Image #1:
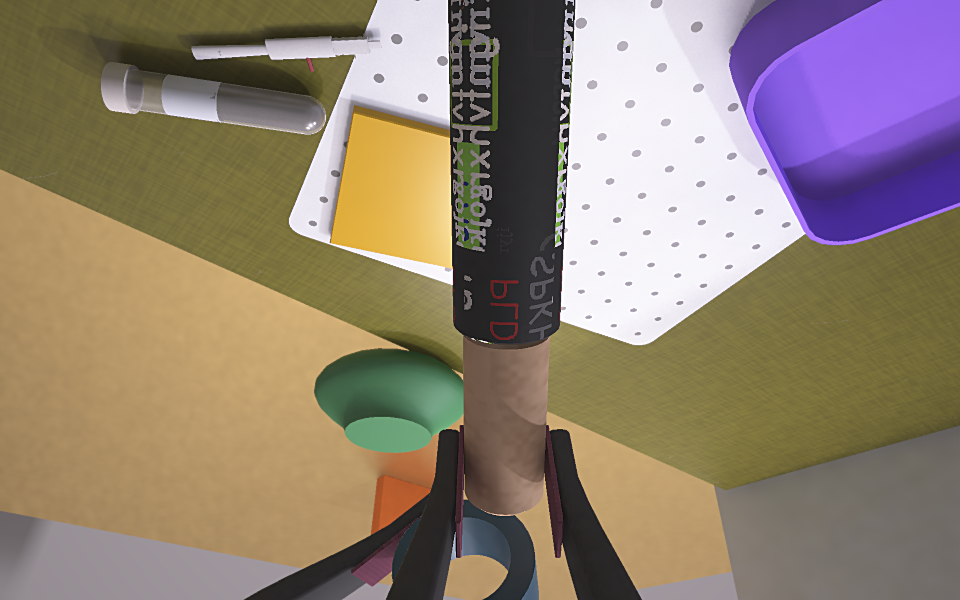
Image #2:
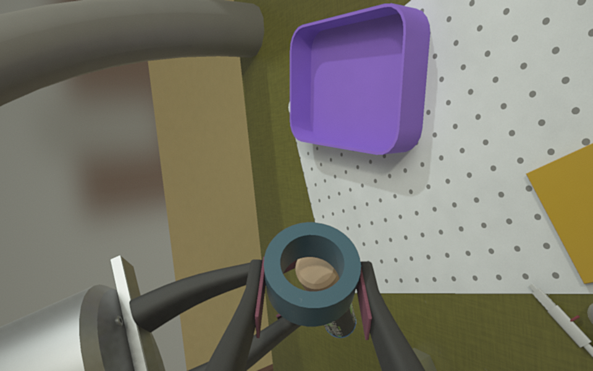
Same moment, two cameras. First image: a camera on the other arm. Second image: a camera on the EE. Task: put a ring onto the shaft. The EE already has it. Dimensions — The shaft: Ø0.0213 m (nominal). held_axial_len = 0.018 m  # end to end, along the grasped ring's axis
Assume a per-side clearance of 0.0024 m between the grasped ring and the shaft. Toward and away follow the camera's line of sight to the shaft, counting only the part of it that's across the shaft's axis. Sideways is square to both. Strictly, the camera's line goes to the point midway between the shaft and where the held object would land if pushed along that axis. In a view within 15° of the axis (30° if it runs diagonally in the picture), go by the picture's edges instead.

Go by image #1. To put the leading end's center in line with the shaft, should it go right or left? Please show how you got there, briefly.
Leading end at (462, 558), shaft at (503, 494)
Gap along the axis ≈ 16.3 mm
Pushed straight on, it lands at (462, 509)
Its miss has a component of 41.4 px left
Scale that way ≈ 3.75 px/mm
Offset = 41.4 / 3.75 = 11.0 mm
Answer: right
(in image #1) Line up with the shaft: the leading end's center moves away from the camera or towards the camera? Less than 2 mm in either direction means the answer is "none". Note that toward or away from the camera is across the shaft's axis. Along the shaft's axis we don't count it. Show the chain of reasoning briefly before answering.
Image #1: leading end at (462, 558), shaft at (503, 494)
Image #2: leading end at (310, 283), shaft at (316, 266)
Let g be the gap along the axis, d the offset away from image #1's camera, and s the offset to the right in image #1
s ≈ -11.0 mm
In image #1 it looks 16.9 mm out along the axis: 0.8 g - 0.6 d - 0.02 s = 16.9
In image #2 it looks -5.1 mm across the axis (right is positive): 1.0 d - 0.08 s = -5.1
Solving: g = 16.4 mm, d = -6.0 mm
Answer: away
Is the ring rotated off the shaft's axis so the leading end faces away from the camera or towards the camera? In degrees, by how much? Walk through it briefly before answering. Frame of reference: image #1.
Leading end at (462, 558)
10 mm back along its center line: (467, 579)
If it were straight, that would be at (463, 587)
The difference has a component of 7.0 px away from the camera
At about 2.76 px/mm, that's 7.0 / 2.76 = 2.5 mm
Its tail end leans asin(2.5 / 10) = 14° that way, so its leading end points towards the camera
Answer: towards, 14°
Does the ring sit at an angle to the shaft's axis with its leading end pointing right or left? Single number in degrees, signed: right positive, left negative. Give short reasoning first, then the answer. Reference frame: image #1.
Leading end at (462, 558)
10 mm back along its center line: (467, 579)
If it were straight, that would be at (463, 587)
The difference has a component of 3.8 px right
At about 3.59 px/mm, that's 3.8 / 3.59 = 1.1 mm
Its tail end leans asin(1.1 / 10) = 6° that way, so its leading end points left
Answer: -6
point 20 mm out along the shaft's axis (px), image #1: (502, 553)
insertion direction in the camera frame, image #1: [0.00, -0.94, -0.35]
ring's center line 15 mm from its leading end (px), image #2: (311, 265)
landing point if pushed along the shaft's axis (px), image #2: (315, 292)
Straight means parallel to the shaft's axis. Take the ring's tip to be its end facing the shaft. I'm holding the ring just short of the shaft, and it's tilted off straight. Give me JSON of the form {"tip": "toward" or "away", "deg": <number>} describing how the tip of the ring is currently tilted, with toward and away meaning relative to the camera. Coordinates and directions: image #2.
{"tip": "toward", "deg": 7}
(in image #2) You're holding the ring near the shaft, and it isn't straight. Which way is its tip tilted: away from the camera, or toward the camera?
toward
